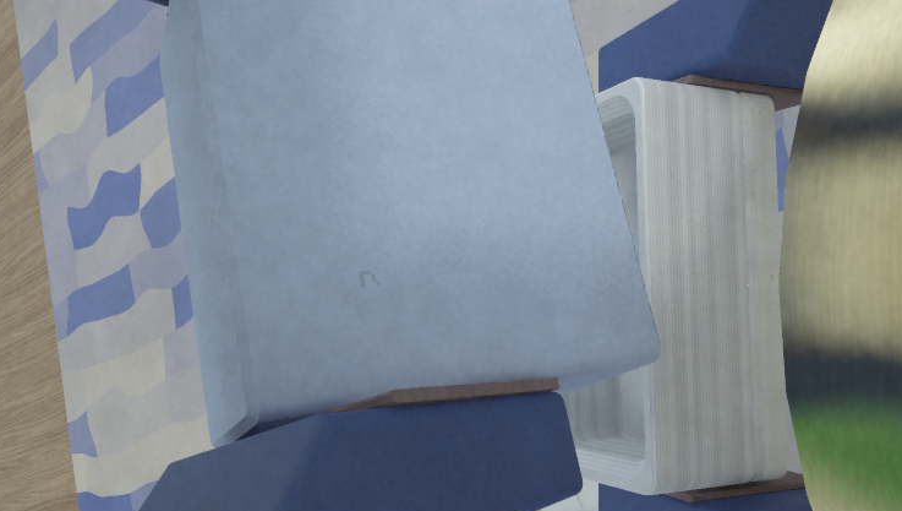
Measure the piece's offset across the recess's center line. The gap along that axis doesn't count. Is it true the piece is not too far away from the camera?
Yes
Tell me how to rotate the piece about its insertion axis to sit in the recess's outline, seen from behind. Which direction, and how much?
Clockwise, 14 degrees
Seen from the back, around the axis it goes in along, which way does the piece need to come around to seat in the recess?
Clockwise
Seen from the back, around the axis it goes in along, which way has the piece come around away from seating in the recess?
Counterclockwise
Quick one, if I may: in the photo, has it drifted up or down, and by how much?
Up, 12.0 mm
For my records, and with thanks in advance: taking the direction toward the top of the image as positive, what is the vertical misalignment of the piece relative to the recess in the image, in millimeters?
+12.0 mm
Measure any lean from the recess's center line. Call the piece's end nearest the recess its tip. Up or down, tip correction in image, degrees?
Down 5°
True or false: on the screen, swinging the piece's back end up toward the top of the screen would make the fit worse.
False
